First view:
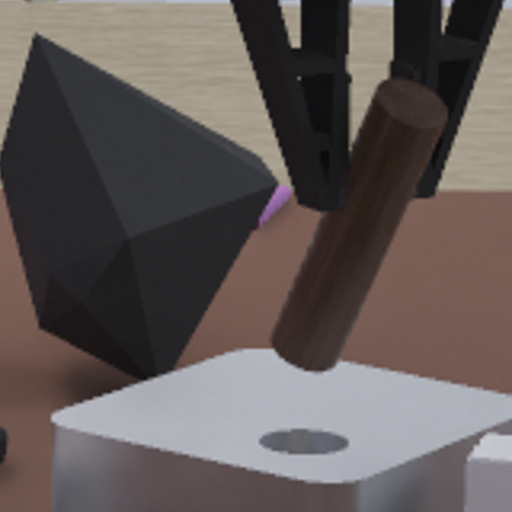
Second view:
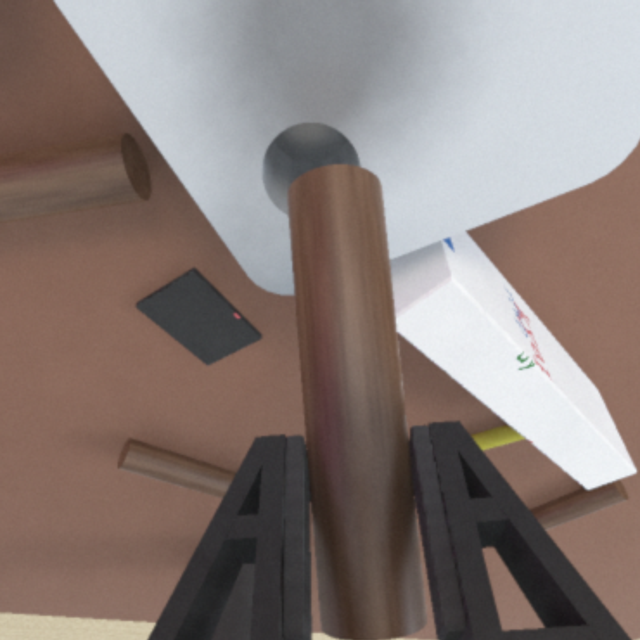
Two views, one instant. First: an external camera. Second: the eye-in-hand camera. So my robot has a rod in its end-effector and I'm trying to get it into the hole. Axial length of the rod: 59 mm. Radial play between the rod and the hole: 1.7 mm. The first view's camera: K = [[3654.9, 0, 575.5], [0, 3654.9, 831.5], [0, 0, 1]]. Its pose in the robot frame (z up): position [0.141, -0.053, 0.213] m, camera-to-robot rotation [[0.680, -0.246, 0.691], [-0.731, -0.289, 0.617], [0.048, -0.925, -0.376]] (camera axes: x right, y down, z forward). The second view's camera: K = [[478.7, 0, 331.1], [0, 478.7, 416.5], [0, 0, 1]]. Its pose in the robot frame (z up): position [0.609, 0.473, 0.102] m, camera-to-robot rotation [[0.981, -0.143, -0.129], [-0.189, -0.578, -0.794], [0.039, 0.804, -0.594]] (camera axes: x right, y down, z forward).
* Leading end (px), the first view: [304, 347]
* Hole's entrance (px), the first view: [304, 442]
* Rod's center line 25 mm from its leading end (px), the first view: [348, 247]
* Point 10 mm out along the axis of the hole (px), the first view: [305, 390]
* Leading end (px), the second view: [334, 195]
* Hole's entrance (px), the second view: [311, 176]
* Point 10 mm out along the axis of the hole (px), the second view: [312, 207]
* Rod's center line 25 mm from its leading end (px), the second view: [350, 365]
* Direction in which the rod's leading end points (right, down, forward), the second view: [-0.08, -0.99, 0.12]
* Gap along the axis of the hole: 16.6 mm
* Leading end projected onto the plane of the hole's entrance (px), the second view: [330, 141]
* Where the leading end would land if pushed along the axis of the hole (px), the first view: [302, 432]
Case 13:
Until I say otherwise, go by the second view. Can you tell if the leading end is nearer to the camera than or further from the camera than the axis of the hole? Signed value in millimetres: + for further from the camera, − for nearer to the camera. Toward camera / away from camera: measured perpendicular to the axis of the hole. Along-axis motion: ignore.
-5.5
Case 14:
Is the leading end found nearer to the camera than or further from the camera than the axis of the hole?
Nearer
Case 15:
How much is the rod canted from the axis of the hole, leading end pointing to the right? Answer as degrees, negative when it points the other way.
-2
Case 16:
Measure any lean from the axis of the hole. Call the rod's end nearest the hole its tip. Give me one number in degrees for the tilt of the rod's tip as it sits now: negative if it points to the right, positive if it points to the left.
+2°
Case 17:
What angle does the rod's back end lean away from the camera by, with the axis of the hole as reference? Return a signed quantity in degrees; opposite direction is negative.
30
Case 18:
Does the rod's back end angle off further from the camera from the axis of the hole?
Yes
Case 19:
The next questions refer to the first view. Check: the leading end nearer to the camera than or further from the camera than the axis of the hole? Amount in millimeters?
6.5 mm further
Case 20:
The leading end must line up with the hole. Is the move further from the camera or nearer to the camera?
Nearer
